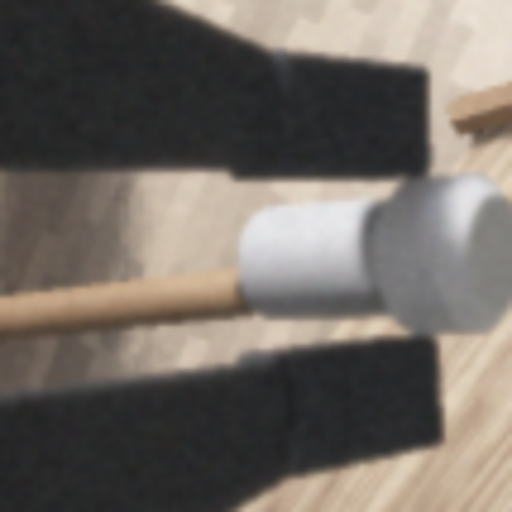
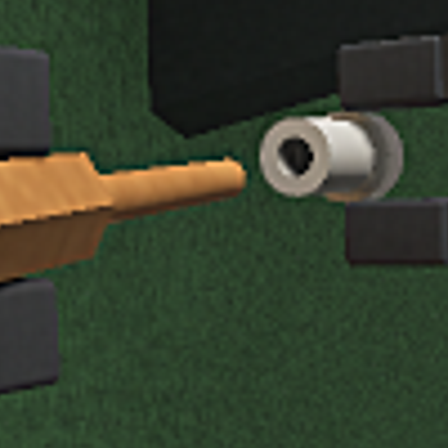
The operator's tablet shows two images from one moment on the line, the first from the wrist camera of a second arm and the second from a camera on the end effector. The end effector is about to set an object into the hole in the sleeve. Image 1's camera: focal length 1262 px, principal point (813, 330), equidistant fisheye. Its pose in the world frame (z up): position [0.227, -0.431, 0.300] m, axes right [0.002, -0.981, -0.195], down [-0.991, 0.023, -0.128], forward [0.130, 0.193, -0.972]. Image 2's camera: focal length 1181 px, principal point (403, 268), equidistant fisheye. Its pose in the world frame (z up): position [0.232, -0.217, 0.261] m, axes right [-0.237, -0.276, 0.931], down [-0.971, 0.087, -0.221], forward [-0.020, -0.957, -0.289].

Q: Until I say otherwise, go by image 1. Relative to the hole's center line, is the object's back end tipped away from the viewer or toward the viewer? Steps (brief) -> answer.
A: Leading end at (249, 292)
30 mm back along its center line: (35, 315)
If it were straight, that would be at (60, 300)
The difference has a component of 27.9 px toward the viewer
At about 6.67 px/mm, that's 27.9 / 6.67 = 4.2 mm
Its back end leans asin(4.2 / 30) = 8° that way, so its leading end points away from the viewer
Final answer: toward
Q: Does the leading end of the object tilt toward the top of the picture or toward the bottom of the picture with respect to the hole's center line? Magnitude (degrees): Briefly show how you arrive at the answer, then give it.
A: Leading end at (249, 292)
30 mm back along its center line: (35, 315)
If it were straight, that would be at (60, 300)
The difference has a component of 13.1 px toward the bottom of the picture
At about 9.08 px/mm, that's 13.1 / 9.08 = 1.4 mm
Its back end leans asin(1.4 / 30) = 3° that way, so its leading end points toward the top of the picture
Final answer: up, 3°
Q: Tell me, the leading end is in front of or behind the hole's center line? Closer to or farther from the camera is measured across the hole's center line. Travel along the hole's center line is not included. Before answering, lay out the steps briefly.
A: Image 1: leading end at (249, 292), hole at (275, 264)
Image 2: leading end at (227, 179), hole at (294, 156)
Let g be the gap along the axis, d the offset away from image 1's camera, and s the offset downward in image 1
s ≈ 2.5 mm
In image 1 it looks 2.8 mm out along the axis: 0.76 g - 0.65 d + 0.01 s = 2.8
In image 2 it looks 8.7 mm out along the axis: 0.45 g + 0.89 d - 0.05 s = 8.7
Solving: g = 8.5 mm, d = 5.6 mm
Final answer: behind
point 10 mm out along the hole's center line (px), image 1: (198, 268)
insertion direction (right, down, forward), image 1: [0.96, -0.01, -0.28]
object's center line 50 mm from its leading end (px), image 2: (20, 214)
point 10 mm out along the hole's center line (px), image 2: (258, 156)
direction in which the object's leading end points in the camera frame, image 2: [0.23, -0.13, 0.96]
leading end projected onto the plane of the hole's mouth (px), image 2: (258, 178)
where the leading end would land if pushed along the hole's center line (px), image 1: (314, 289)
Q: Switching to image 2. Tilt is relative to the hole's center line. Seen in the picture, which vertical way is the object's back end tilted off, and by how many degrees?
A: Down, 2°
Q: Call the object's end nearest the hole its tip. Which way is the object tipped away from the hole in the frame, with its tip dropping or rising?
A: rising
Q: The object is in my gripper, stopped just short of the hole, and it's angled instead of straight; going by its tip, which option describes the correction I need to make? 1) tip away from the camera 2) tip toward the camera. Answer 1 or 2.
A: 2
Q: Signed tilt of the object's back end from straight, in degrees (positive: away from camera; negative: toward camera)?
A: -8°
